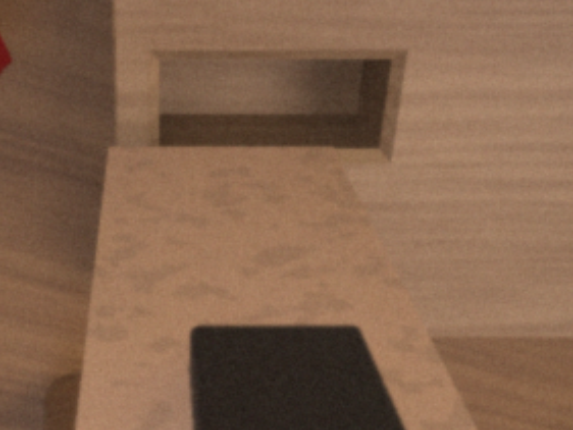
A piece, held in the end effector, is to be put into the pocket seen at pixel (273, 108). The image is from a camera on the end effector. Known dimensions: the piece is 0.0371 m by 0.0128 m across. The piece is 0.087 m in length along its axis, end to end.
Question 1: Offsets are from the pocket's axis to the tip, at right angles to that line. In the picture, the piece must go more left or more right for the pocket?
More right
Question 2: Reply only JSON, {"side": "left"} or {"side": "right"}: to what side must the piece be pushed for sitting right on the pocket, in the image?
{"side": "right"}
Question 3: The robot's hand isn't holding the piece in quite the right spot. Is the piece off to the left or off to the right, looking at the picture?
It's off to the left.
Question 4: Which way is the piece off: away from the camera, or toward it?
away
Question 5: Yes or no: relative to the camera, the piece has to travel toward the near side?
Yes
